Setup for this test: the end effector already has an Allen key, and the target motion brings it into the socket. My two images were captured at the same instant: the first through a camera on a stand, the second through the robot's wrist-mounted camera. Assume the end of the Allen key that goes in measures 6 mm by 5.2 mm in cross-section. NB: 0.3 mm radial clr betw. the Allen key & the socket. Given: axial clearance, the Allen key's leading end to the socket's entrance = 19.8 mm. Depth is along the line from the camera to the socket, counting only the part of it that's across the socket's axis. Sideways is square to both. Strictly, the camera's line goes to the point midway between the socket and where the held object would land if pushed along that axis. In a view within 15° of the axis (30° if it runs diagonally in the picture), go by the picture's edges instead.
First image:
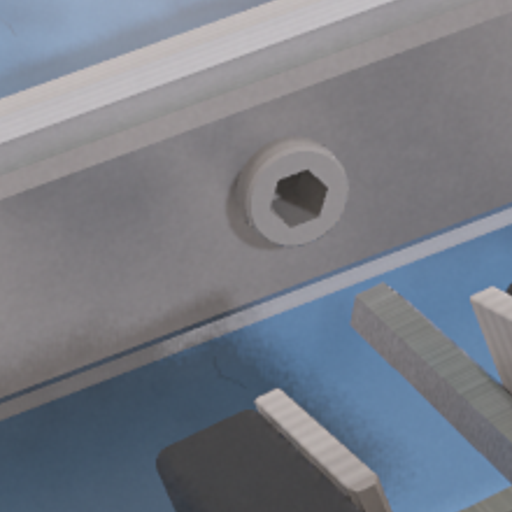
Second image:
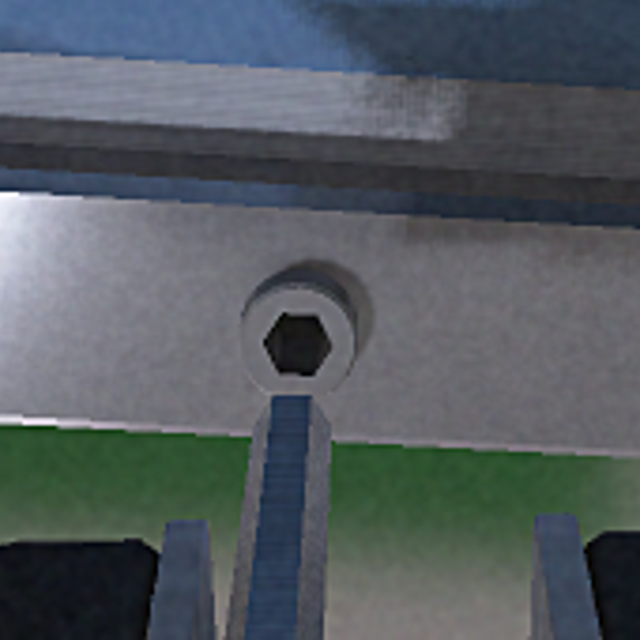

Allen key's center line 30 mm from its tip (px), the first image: (507, 433)
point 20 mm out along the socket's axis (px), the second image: (286, 472)
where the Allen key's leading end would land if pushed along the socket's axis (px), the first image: (304, 229)
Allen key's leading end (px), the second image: (292, 423)

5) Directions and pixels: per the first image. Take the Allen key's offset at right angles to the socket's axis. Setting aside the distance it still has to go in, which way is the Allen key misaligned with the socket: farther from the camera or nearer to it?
Farther
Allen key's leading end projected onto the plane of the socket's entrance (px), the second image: (302, 306)

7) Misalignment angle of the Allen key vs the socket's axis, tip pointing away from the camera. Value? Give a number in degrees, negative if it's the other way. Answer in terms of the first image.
5.0

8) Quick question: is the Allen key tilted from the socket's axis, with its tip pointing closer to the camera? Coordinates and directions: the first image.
no
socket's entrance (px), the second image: (297, 344)

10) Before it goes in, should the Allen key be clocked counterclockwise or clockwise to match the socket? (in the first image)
clockwise

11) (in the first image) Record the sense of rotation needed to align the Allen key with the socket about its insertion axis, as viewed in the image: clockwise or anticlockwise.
clockwise
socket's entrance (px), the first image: (298, 198)
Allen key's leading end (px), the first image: (376, 310)
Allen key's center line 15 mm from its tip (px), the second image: (279, 575)
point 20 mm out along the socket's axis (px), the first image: (371, 278)

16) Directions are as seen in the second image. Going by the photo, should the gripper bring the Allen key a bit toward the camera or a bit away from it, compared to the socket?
A bit away from the camera, 4 mm.

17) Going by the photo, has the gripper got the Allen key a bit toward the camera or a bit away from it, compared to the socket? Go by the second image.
A bit toward the camera, 4 mm.

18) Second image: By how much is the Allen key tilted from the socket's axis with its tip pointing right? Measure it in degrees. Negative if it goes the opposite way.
0.1
